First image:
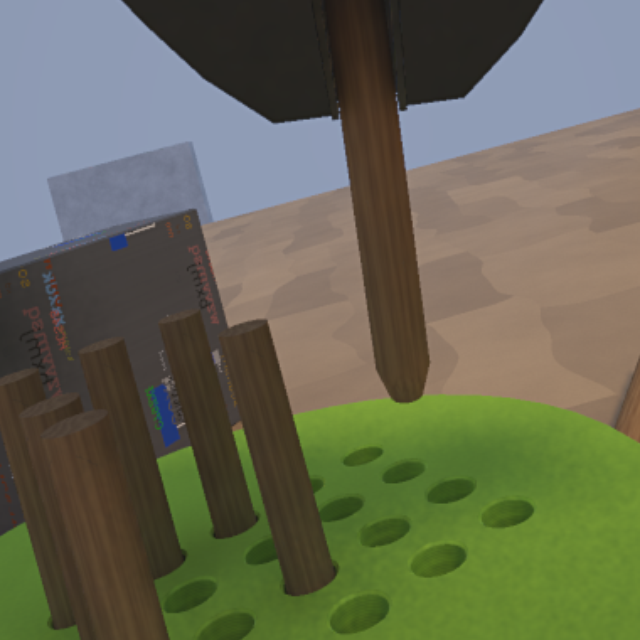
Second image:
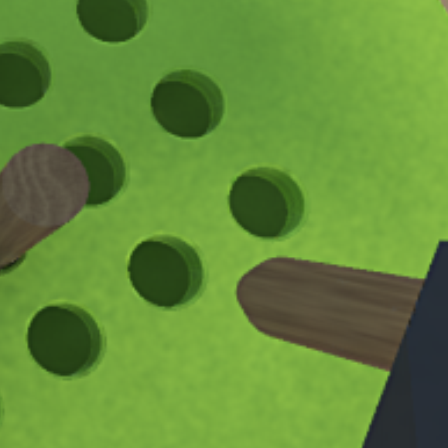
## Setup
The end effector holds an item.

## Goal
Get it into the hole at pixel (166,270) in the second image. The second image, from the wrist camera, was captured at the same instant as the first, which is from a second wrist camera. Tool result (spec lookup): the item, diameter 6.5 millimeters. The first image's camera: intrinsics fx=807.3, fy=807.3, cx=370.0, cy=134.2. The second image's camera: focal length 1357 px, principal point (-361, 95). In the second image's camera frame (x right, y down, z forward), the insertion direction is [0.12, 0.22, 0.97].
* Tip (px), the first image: (406, 394)
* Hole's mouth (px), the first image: (437, 557)
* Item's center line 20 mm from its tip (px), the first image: (385, 237)
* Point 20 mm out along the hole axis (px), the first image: (397, 405)
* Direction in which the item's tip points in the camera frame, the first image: [0.13, 0.97, 0.20]
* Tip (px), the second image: (259, 292)
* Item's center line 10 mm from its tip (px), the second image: (320, 306)
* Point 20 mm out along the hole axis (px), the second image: (226, 247)
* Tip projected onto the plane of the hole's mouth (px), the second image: (187, 310)
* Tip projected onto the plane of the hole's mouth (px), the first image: (453, 572)
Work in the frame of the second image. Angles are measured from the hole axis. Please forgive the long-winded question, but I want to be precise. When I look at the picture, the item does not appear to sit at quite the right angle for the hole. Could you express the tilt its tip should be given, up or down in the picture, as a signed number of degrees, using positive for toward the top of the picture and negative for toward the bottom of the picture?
-12°
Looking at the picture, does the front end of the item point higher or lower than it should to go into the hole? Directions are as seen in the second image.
higher
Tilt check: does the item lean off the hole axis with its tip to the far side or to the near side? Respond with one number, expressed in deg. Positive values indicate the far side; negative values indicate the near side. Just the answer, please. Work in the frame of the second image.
-4
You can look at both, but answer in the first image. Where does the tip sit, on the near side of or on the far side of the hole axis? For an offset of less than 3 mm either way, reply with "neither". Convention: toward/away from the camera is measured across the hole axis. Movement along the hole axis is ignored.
Near side
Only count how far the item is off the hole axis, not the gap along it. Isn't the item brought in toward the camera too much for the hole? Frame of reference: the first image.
Yes
